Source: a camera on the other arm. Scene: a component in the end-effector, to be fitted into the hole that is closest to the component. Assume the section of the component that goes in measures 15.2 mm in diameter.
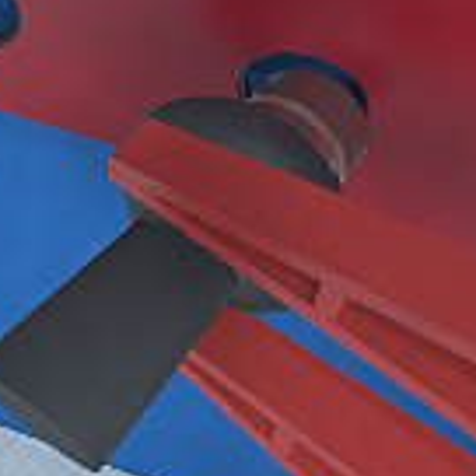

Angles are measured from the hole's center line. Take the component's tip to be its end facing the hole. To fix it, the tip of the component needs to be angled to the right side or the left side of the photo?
It needs to be angled to the left side.

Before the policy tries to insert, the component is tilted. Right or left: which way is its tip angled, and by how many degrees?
Right, 19 degrees

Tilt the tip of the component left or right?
Left

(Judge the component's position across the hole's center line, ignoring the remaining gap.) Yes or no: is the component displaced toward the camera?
Yes

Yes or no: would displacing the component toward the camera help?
No

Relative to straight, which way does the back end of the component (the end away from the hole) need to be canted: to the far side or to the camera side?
Camera side

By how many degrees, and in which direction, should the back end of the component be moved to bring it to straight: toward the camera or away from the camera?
2°, toward the camera

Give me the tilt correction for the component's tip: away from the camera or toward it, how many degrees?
Away from the camera, 2°

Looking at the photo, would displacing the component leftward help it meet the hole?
Yes
